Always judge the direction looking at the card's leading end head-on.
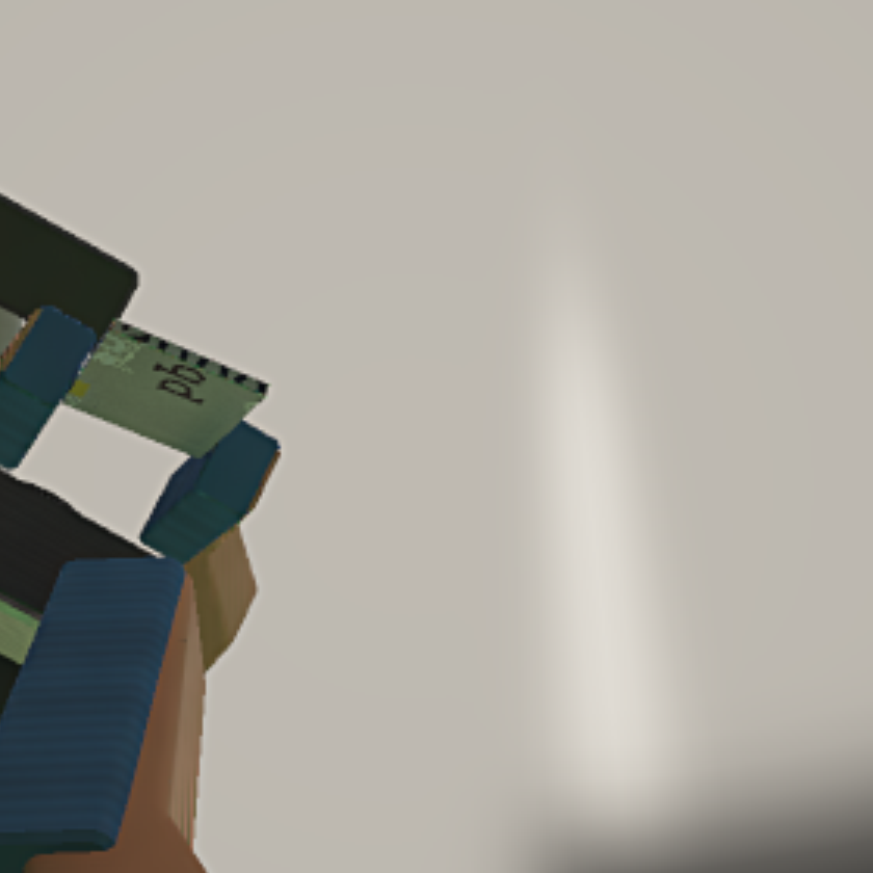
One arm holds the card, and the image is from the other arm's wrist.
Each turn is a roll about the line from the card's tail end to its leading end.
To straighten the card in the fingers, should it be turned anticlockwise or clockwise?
Clockwise
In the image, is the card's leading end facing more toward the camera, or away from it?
Toward
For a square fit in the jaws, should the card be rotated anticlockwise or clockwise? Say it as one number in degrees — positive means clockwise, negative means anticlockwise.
9
